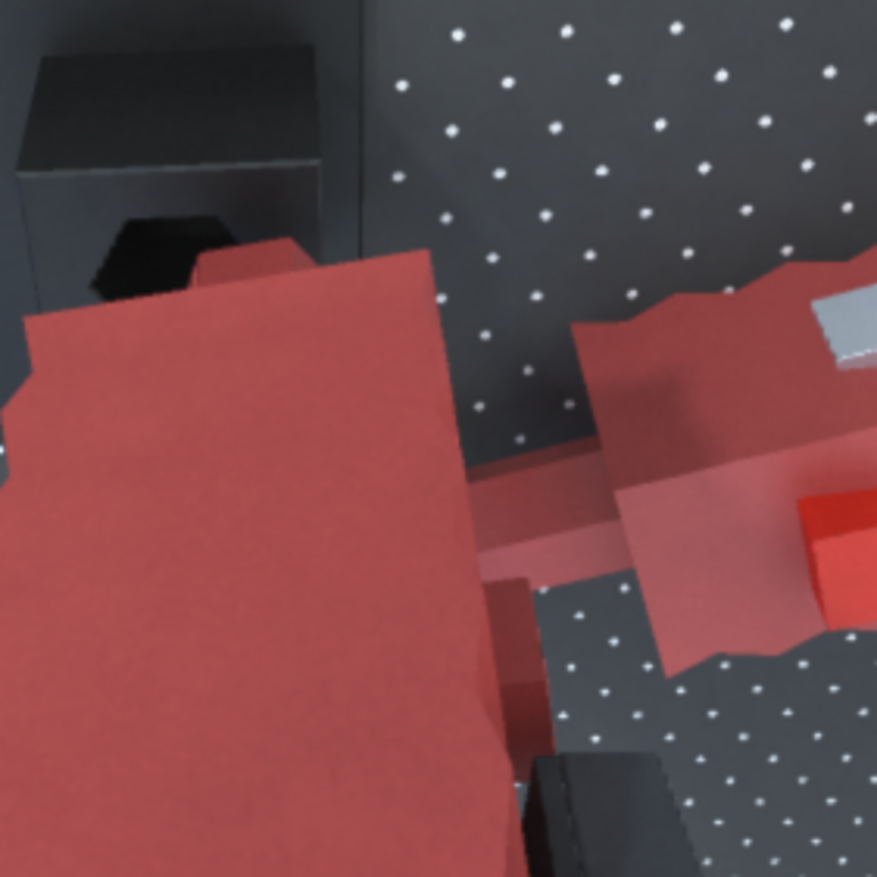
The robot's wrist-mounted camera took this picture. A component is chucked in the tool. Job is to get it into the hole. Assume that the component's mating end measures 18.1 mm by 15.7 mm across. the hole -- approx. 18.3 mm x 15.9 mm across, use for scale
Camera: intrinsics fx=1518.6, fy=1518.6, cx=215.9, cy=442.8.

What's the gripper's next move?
Tilt the component's tail end 4 deg to the far side, pivoting on its tip. Twist it 9 deg clockwise, as seen from its tail end. Shift the component 8.6 mm left and 2.3 mm to the far side. Then push it straight in.
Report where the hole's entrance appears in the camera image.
(178, 283)
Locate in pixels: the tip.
(260, 308)
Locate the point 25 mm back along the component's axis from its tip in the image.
(258, 461)
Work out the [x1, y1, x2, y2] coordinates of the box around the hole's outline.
[95, 218, 260, 345]
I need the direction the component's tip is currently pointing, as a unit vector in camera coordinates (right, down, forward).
[0.03, -0.60, 0.80]
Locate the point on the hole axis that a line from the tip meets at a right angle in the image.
(175, 324)
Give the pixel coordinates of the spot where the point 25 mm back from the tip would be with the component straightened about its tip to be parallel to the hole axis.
(261, 476)
